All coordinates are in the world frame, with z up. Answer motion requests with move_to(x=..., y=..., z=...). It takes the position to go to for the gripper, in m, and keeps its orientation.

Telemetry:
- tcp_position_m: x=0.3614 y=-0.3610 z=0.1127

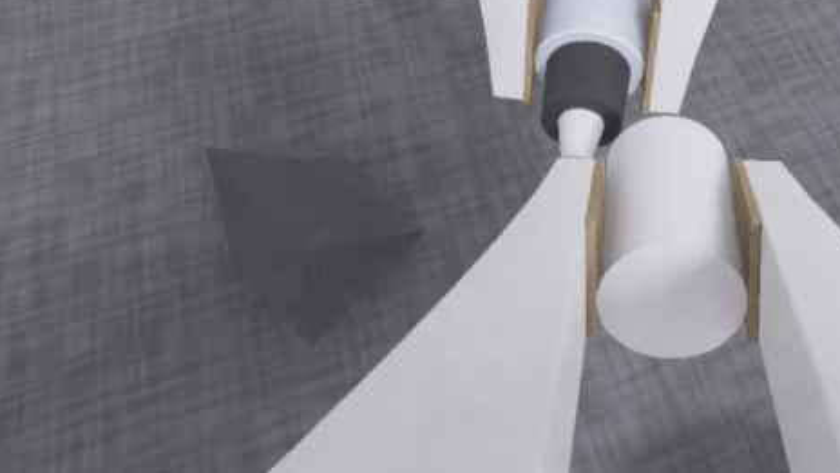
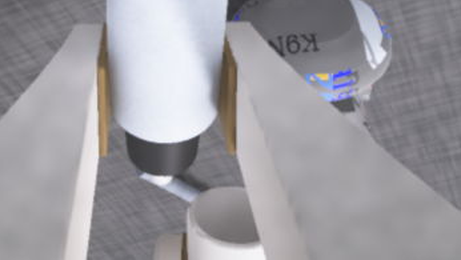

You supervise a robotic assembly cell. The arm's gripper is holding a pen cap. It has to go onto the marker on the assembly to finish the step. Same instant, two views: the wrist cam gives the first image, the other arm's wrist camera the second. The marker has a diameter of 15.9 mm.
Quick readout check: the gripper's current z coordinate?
0.1127
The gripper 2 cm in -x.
move_to(x=0.3414, y=-0.3610, z=0.1127)
